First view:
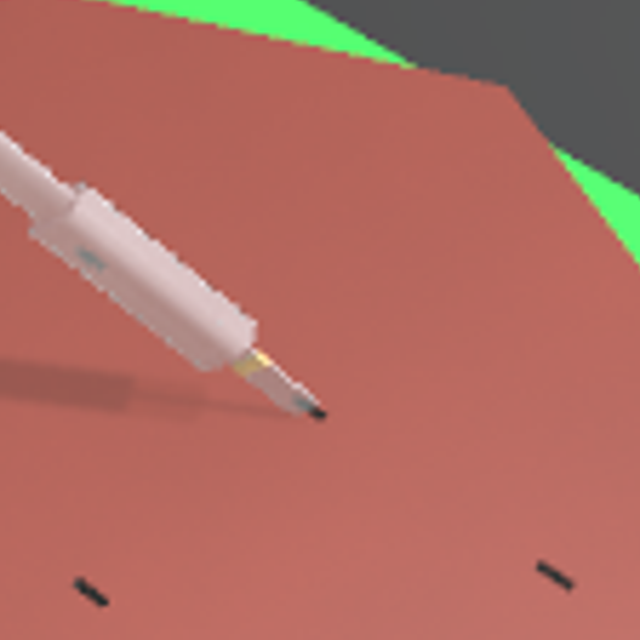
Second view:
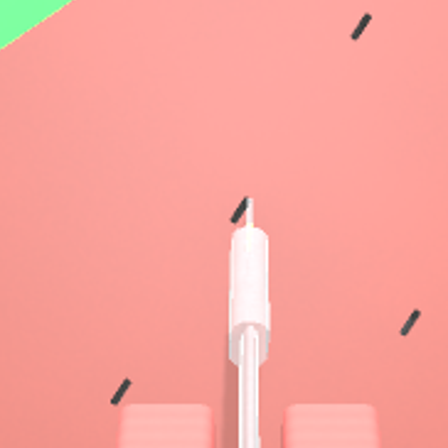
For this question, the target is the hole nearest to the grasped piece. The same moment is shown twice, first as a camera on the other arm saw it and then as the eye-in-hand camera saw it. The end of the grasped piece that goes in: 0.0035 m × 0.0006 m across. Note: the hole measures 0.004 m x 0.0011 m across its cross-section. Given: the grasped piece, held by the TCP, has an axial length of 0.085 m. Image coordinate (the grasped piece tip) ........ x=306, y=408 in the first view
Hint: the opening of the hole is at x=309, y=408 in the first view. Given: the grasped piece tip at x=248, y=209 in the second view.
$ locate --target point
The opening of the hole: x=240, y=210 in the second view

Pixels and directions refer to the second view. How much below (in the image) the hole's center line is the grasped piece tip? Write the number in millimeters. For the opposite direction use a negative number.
0.0
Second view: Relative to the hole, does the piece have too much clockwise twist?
No.
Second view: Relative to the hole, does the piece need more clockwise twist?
Yes.
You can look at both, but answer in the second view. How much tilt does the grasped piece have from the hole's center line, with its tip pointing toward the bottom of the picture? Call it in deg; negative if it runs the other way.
-41
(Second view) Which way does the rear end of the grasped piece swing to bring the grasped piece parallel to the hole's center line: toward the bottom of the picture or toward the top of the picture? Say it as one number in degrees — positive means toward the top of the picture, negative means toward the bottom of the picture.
41
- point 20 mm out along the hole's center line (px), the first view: x=294, y=257
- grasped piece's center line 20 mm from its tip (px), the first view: x=147, y=281
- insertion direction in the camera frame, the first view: [0.02, 0.66, 0.75]
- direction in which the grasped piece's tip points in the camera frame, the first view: [0.66, 0.56, 0.50]
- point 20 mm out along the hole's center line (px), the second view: x=240, y=180
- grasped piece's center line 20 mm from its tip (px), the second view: x=248, y=293
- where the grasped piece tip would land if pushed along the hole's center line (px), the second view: x=248, y=210
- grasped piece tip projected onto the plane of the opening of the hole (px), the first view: x=306, y=417
